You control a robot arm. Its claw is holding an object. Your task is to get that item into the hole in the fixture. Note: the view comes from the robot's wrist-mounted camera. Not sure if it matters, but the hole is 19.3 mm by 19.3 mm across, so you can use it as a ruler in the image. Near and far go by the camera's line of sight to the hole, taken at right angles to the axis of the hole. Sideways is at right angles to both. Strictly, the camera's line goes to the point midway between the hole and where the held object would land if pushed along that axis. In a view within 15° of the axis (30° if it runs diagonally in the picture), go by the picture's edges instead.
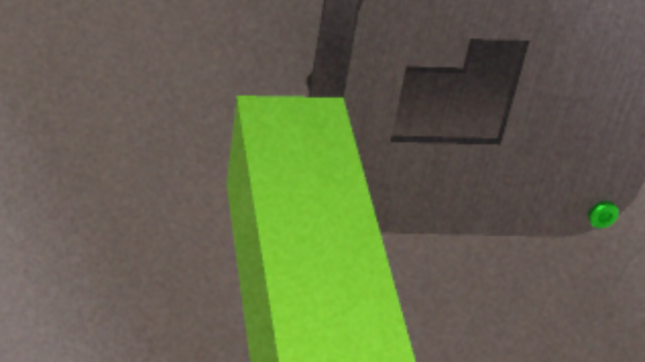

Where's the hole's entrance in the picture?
(458, 92)

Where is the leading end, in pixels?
(283, 142)

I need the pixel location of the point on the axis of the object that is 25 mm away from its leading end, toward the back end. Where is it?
(301, 233)

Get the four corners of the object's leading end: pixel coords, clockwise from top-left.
(236, 95), (343, 97), (326, 185), (226, 183)

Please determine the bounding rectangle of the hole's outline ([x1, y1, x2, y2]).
[390, 37, 530, 144]

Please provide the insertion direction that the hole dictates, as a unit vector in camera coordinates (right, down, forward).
[-0.01, -0.66, 0.75]

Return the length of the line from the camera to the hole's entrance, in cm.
21.6 cm

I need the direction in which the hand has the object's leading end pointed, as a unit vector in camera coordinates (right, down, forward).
[-0.01, -0.71, 0.71]

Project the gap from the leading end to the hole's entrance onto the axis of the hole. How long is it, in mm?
5 mm

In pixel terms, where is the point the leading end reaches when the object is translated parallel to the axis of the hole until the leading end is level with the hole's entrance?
(279, 127)

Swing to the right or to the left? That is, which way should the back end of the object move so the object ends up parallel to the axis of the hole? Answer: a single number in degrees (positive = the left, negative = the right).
-1

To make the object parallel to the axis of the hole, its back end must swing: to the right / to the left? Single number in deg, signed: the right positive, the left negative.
1

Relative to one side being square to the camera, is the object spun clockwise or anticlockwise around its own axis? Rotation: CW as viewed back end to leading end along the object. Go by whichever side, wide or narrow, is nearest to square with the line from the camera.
clockwise

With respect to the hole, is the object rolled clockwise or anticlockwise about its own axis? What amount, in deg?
0°

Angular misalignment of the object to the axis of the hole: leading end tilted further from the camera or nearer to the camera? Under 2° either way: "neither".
nearer

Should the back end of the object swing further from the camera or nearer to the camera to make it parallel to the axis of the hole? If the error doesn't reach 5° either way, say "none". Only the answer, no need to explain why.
none

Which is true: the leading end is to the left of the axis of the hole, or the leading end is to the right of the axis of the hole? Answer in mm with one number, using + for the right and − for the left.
-29
